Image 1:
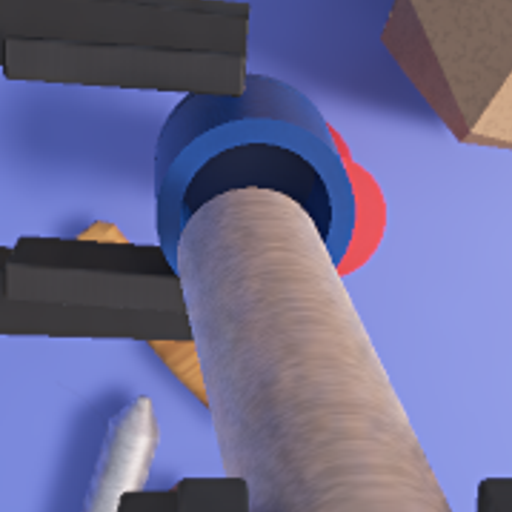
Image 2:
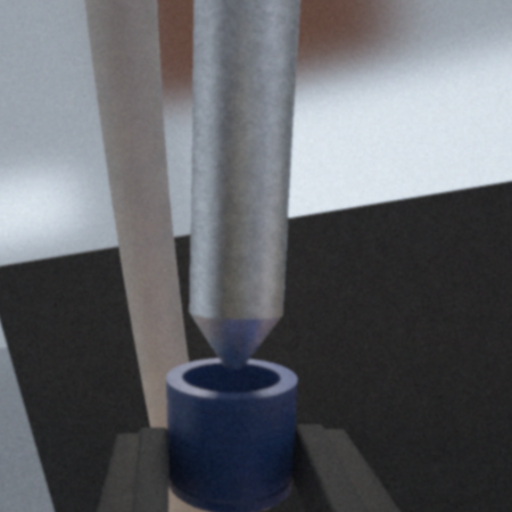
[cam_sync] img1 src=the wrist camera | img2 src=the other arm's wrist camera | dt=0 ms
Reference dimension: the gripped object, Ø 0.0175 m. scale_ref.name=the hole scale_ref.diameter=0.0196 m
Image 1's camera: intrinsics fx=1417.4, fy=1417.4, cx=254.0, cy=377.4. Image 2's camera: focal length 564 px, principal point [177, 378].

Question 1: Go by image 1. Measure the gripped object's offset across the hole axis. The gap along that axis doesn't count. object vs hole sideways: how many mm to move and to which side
2.5 mm, right

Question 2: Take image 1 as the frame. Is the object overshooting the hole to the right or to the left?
left

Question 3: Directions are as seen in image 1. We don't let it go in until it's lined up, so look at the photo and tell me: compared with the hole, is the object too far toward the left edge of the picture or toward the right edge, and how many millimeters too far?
Toward the left edge, 2.5 mm

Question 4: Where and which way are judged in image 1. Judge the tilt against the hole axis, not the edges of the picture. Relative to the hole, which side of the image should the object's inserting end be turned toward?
Right

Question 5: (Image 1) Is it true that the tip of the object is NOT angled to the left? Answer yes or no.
no

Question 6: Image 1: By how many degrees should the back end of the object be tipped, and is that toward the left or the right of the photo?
4°, toward the left.

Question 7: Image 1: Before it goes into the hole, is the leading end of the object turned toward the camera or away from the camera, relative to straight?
toward

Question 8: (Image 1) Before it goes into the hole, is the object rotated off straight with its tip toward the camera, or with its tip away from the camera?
It's rotated with its tip toward the camera.
